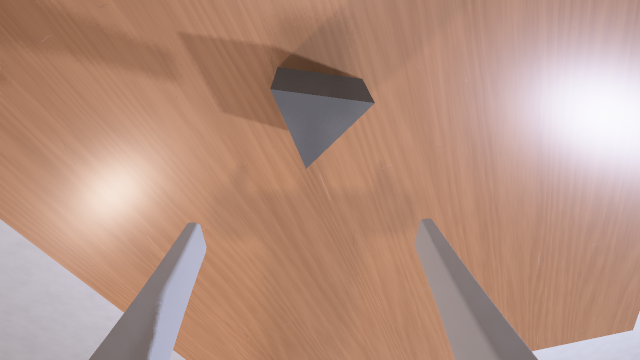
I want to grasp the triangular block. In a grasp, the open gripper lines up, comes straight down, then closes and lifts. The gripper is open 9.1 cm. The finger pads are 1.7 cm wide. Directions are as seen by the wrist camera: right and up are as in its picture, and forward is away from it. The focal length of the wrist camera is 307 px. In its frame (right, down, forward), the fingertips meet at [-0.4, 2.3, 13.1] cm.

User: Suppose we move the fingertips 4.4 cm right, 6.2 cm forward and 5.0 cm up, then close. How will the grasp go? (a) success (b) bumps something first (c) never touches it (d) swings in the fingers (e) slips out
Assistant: b

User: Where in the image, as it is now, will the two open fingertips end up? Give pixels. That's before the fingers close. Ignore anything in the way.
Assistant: [312, 136] and [455, 135]
